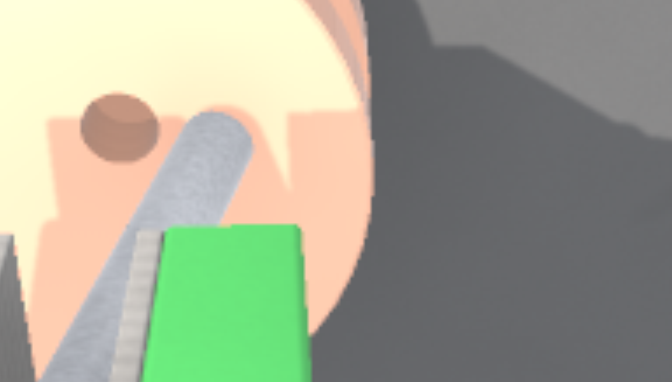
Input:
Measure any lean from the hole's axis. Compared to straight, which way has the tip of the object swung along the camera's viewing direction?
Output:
Toward the camera

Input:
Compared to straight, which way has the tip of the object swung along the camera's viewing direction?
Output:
Toward the camera

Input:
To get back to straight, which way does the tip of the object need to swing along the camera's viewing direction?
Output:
Away from the camera

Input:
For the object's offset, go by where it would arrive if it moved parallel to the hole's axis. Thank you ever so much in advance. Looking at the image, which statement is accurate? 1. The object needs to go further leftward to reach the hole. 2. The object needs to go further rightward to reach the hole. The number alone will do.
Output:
1

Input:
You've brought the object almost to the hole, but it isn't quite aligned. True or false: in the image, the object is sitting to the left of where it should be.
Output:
False

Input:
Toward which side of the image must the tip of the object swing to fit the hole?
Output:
Left

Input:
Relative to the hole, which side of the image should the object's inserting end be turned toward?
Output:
Left

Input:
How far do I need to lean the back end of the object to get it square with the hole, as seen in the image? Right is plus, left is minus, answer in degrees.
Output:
11.3°
